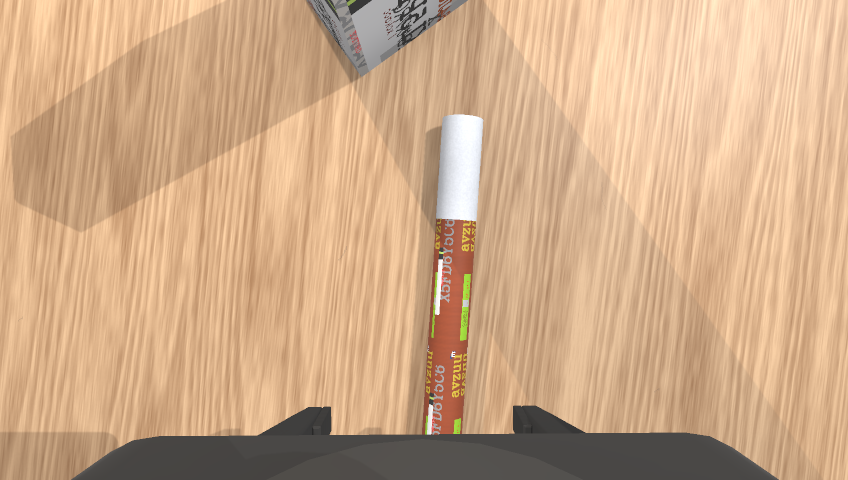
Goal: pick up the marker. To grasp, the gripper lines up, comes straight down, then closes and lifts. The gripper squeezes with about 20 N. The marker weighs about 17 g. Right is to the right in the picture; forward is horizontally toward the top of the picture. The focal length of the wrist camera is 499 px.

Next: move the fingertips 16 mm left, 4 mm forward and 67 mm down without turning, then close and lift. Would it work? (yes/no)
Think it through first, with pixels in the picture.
Open fingertips: (320, 347) and (441, 347)
Their height above the table: 5 mm
Way in: a finger hits the marker at (449, 346).
Answer: no

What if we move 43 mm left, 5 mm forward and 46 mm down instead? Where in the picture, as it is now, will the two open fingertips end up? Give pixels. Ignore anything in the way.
(235, 357) and (370, 357)
